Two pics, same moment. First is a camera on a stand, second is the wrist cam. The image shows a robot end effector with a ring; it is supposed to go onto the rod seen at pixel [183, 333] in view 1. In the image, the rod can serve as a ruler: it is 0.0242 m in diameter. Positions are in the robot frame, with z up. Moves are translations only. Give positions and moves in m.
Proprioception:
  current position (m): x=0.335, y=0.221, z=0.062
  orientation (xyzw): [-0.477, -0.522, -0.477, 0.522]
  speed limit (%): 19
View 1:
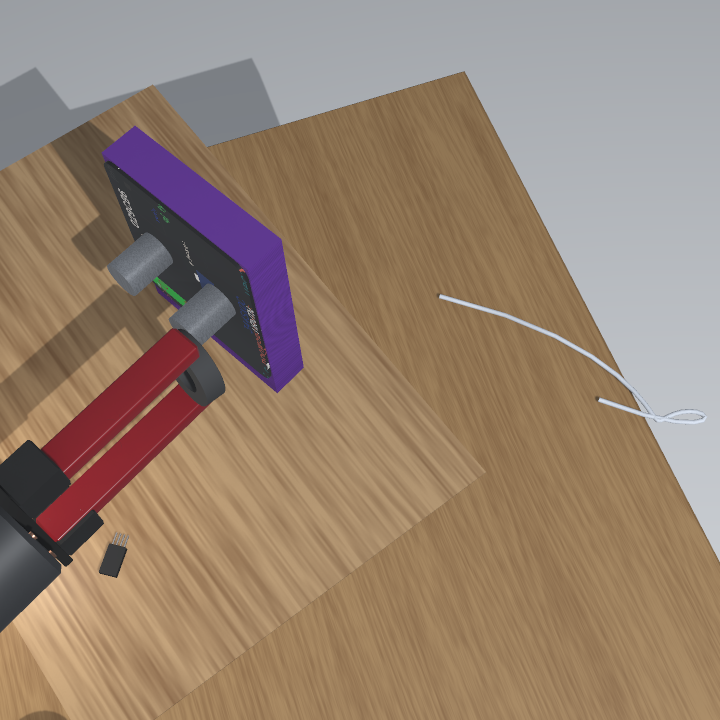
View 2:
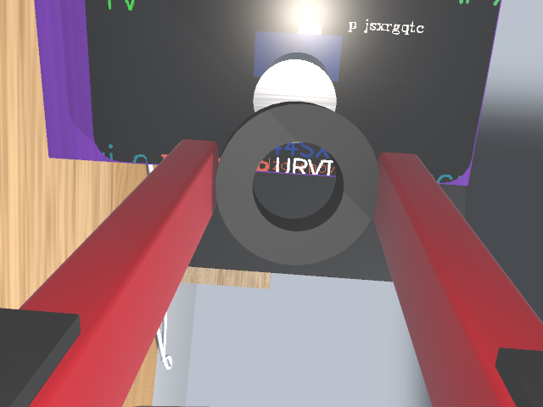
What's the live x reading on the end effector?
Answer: 0.335

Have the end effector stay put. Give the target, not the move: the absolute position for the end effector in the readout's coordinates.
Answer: x=0.335, y=0.221, z=0.062
